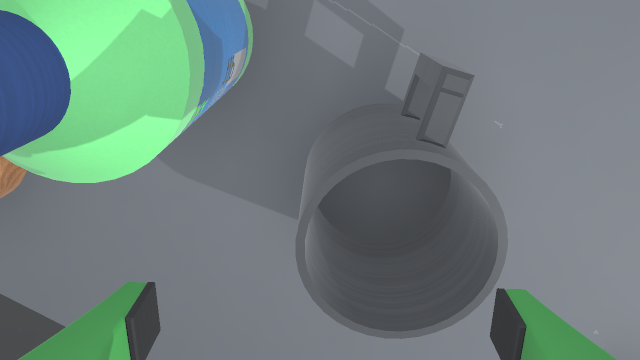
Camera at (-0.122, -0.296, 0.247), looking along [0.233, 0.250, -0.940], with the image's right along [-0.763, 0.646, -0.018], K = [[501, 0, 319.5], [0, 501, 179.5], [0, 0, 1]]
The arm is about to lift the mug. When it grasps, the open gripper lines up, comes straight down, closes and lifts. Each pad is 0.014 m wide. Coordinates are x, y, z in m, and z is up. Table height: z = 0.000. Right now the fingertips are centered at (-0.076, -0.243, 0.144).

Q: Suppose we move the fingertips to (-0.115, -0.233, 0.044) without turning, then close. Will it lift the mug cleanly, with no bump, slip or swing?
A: Yes.

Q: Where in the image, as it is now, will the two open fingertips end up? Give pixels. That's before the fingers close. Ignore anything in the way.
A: (319, 132) and (512, 134)
